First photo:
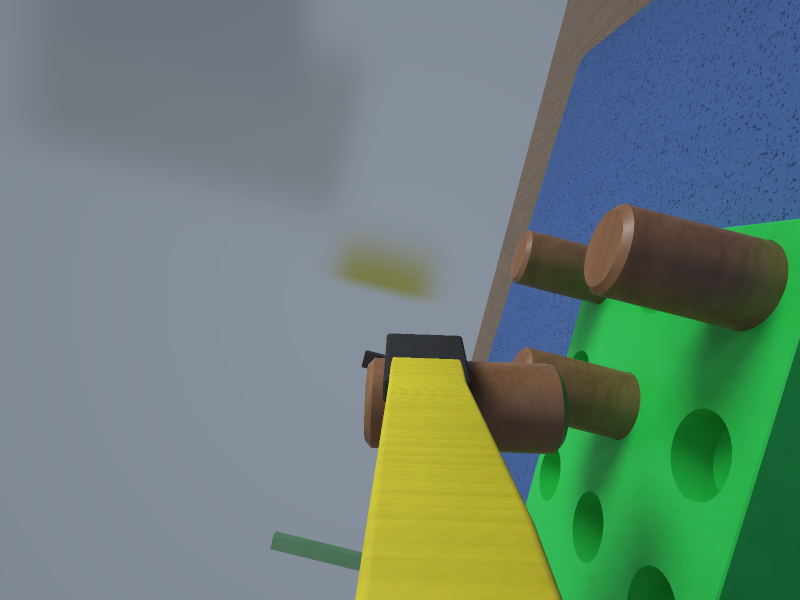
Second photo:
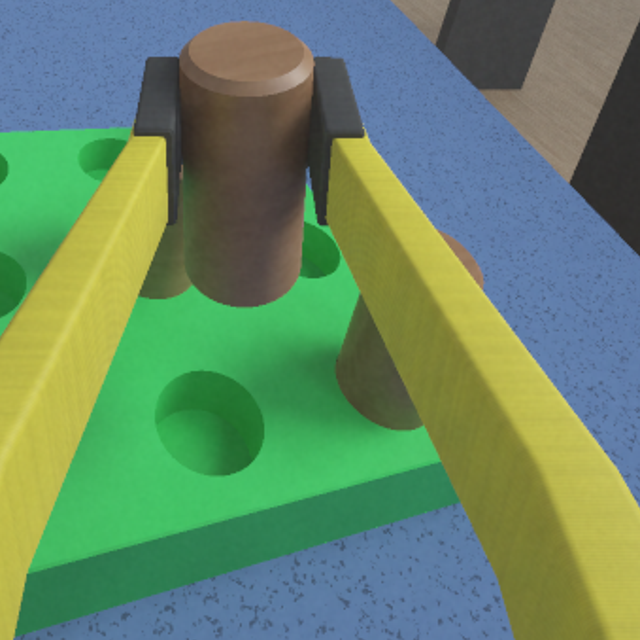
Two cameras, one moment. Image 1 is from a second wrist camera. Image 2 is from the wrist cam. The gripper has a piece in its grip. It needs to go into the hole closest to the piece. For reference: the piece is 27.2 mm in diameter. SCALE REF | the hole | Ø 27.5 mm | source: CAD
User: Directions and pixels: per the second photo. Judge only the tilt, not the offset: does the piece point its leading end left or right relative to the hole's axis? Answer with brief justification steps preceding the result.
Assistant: Leading end at (242,264)
50 mm back along its center line: (245,84)
If it were straight, that would be at (290,78)
The difference has a component of 41.1 px left
At about 4.82 px/mm, that's 41.1 / 4.82 = 8.5 mm
Its back end leans asin(8.5 / 50) = 10° that way, so its leading end points right
Answer: Right

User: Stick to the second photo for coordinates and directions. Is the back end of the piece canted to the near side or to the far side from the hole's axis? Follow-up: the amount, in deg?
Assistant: Near side, 7°

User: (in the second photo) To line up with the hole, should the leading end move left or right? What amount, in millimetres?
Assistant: Right, 1.9 mm

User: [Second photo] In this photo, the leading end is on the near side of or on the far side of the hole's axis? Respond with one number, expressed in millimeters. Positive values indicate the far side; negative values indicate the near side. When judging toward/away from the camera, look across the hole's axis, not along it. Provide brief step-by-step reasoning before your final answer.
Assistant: The second photo: leading end at (242,264), hole at (209,419)
The first photo: leading end at (555,408), hole at (698,454)
Let g be the gap along the axis, d the offset away from the second photo's camera, and s the offset to the right in the second photo
s ≈ -1.9 mm
In the second photo it looks 31.6 mm out along the axis: 0.63 g + 0.77 d + 0.01 s = 31.6
In the first photo it looks -3.0 mm across the axis (down is positive): -0.72 d - 0.69 s = -3.0
Solving: g = 42.9 mm, d = 6.0 mm
Answer: 6.0
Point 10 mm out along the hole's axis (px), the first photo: (666,446)
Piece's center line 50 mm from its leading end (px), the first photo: (394,402)
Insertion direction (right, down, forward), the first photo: [0.97, 0.24, 0.01]
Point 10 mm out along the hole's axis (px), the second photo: (217,390)
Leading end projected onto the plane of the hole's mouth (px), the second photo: (208,396)
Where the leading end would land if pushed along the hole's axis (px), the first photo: (688,441)

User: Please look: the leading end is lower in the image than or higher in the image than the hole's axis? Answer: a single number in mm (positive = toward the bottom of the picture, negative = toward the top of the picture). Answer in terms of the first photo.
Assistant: -3.0

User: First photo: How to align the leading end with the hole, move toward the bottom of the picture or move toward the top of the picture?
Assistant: Down
